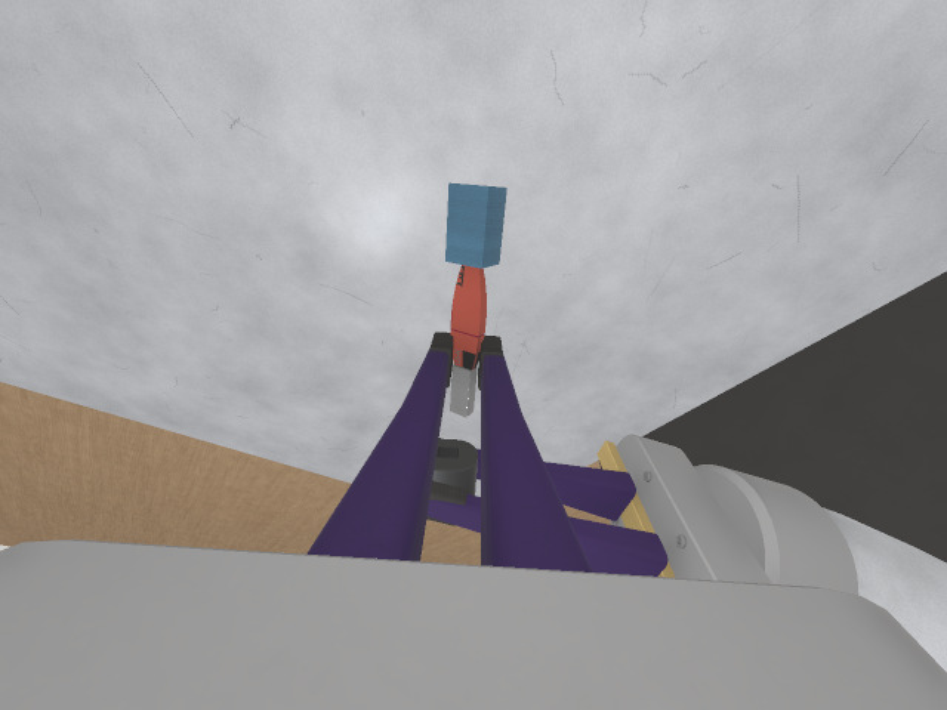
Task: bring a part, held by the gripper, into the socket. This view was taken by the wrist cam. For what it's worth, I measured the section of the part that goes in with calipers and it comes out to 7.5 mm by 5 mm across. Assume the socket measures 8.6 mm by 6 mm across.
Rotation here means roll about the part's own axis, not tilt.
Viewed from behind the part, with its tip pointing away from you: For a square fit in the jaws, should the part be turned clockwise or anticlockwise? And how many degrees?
Anticlockwise, 31°
